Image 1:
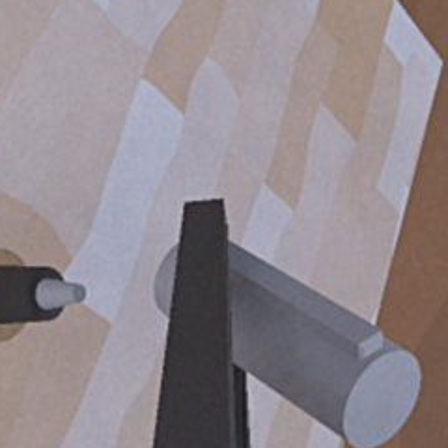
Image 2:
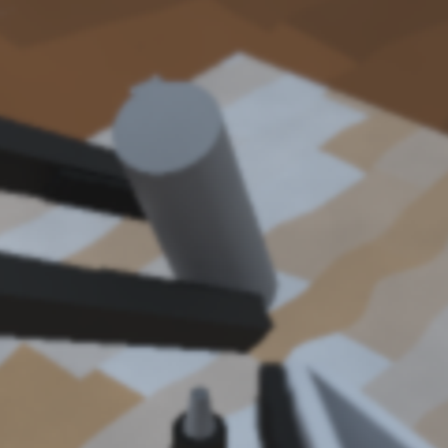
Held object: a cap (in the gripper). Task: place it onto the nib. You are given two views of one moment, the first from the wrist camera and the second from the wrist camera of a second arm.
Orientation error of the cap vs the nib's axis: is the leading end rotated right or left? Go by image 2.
Right
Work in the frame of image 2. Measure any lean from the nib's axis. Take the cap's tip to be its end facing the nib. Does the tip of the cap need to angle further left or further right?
Further left
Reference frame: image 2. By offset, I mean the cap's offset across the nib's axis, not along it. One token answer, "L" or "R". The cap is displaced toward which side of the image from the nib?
R
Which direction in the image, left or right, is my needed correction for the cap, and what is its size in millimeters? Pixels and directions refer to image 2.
Left, 4.4 mm
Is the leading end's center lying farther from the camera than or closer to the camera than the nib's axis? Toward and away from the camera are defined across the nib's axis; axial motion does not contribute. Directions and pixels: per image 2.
Farther
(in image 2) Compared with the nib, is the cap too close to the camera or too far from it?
Too far
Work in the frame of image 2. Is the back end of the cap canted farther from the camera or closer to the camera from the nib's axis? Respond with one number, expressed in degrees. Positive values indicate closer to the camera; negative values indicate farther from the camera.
22
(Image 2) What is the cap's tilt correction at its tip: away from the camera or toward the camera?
The tip needs 22° toward the camera.
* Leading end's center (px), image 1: (189, 275)
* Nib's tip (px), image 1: (79, 293)
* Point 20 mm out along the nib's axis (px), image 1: (179, 291)
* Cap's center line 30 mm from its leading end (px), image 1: (329, 365)
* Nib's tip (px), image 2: (199, 393)
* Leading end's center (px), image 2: (231, 289)
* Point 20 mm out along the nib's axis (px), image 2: (200, 287)
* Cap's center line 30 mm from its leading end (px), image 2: (184, 172)
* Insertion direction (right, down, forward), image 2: [0.01, 0.79, 0.62]
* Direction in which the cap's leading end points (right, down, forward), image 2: [0.24, 0.49, 0.84]
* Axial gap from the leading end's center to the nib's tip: 18.6 mm
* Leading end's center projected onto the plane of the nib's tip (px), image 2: (228, 387)
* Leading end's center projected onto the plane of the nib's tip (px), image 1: (98, 278)
